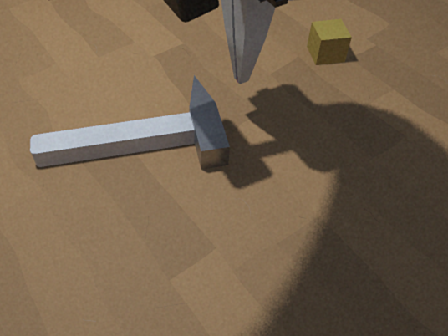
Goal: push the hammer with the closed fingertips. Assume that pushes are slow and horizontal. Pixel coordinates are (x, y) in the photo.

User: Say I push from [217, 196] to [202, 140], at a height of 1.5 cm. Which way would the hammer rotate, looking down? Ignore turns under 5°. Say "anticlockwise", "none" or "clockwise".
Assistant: none

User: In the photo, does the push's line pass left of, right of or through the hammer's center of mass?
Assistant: Through it

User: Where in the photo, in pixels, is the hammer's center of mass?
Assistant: [197, 127]

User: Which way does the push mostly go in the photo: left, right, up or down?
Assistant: up
